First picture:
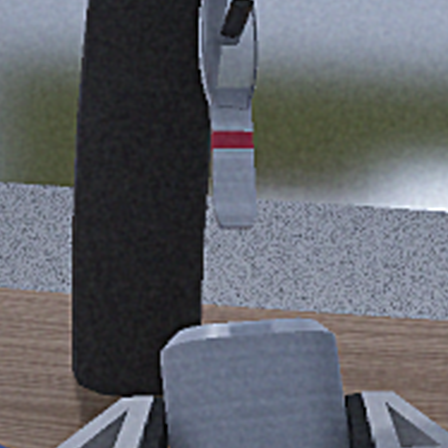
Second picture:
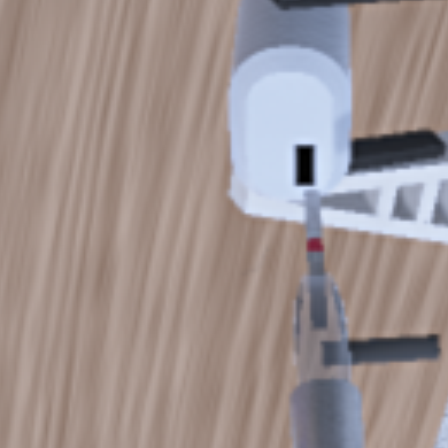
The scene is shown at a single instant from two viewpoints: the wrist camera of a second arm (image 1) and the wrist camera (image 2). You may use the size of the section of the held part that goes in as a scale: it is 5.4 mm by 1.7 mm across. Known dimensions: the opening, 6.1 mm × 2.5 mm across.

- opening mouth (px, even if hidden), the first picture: (216,329)
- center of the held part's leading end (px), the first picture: (236,227)
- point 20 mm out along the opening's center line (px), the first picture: (201,180)
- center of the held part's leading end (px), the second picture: (312,203)
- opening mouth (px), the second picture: (305,165)
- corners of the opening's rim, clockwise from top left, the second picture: (294,144), (315,144), (315,185), (295,185)
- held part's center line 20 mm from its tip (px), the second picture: (319,313)
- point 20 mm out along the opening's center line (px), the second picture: (303,269)
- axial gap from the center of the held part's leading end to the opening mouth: 13.0 mm
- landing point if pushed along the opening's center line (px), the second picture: (312,138)
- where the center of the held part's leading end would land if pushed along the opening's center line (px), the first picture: (247,325)
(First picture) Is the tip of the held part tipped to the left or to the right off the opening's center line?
left
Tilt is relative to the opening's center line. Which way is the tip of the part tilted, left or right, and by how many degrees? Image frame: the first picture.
Left, 3 degrees
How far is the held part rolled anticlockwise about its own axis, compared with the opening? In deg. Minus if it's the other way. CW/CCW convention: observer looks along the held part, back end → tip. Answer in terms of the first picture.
2
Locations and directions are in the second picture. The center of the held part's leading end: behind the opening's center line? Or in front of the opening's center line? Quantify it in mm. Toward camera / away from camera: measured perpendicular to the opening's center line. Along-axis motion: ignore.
3.9 mm in front
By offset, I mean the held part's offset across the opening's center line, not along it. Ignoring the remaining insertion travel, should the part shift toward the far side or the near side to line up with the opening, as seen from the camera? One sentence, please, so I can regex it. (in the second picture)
It should shift toward the far side.
